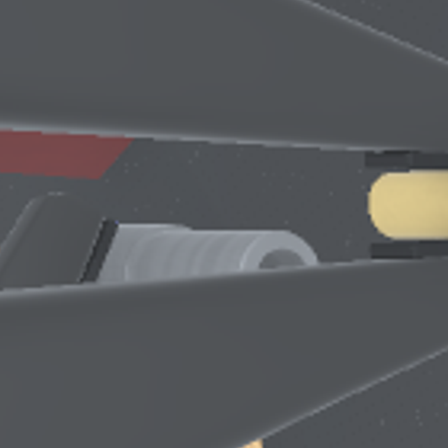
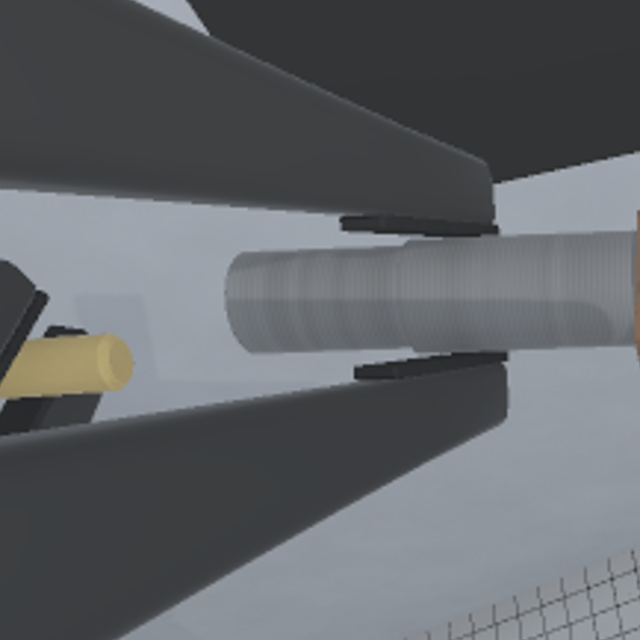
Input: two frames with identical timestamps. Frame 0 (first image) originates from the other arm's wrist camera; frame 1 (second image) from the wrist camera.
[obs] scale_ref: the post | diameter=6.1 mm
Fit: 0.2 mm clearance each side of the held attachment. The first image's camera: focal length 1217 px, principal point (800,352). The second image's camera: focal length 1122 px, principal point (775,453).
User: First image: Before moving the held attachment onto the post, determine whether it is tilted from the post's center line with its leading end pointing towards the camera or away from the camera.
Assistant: away
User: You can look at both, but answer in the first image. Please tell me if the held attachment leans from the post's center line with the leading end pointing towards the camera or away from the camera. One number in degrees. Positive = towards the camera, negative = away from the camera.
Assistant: -2
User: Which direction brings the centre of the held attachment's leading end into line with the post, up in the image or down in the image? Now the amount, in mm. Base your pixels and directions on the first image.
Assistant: 7.4 mm up
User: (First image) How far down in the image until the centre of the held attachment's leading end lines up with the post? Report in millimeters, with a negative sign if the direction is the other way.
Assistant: -7.4
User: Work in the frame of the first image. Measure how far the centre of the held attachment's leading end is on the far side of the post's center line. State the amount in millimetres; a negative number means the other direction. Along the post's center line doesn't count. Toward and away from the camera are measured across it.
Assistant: 1.2
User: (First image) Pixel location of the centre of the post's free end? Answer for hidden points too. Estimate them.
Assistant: (388,205)
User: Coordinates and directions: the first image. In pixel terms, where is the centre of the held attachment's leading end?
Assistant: (283,280)
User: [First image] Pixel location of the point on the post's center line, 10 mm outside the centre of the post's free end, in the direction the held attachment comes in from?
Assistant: (316,206)
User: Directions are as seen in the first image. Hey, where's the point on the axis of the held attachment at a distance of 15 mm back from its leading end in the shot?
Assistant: (185,277)
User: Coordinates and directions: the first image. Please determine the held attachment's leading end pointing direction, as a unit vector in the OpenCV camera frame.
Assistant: [0.89, 0.05, -0.45]
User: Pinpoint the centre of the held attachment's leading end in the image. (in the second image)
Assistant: (248,303)
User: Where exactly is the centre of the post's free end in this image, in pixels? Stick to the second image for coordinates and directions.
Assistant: (121,361)
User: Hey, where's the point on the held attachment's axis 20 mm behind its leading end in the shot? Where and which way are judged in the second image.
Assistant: (447,295)
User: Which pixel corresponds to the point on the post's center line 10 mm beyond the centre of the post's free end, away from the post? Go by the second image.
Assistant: (216,355)
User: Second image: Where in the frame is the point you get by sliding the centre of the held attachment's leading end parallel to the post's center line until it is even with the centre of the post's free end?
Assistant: (82,315)
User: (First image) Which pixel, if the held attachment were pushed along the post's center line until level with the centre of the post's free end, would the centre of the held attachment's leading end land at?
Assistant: (399,284)
